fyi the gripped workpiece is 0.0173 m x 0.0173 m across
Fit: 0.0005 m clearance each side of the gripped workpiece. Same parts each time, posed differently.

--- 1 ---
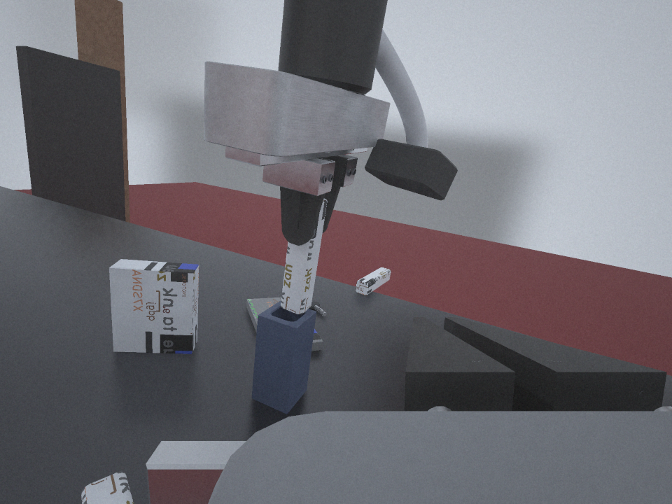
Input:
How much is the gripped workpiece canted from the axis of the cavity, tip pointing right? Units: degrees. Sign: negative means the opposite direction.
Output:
-1
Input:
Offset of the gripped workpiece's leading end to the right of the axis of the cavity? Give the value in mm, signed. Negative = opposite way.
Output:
+4.7
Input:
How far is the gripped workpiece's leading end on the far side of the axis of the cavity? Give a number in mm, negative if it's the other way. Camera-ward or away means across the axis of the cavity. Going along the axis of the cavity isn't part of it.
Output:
+8.2

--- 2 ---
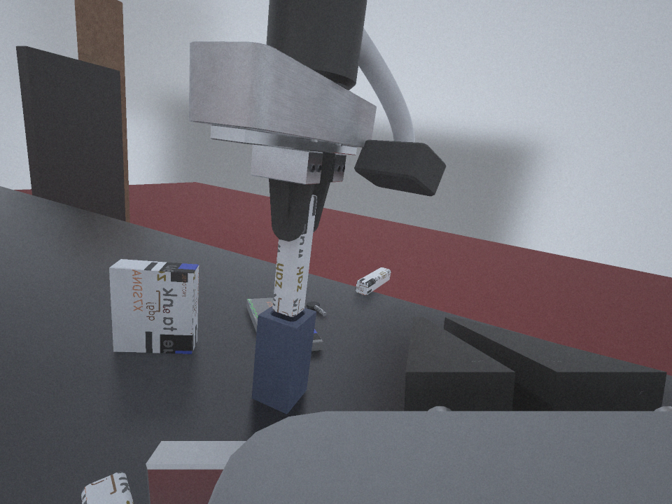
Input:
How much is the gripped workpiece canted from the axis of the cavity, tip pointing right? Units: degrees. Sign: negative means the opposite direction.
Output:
0
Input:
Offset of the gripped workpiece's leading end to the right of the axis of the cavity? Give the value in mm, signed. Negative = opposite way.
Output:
0.0
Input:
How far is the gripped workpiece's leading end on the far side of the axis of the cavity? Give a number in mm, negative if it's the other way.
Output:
0.0

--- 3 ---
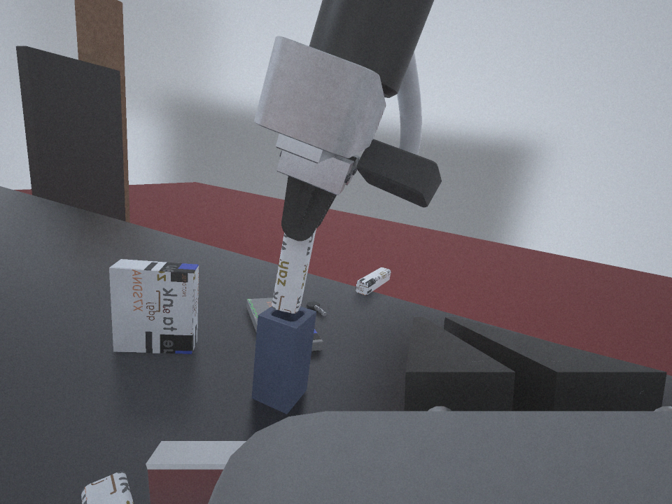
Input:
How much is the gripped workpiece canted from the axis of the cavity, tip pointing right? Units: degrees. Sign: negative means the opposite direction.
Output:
-4
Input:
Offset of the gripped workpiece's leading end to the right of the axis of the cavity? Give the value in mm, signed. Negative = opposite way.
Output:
-1.6
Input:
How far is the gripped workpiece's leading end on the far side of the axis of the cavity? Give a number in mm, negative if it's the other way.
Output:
-3.0
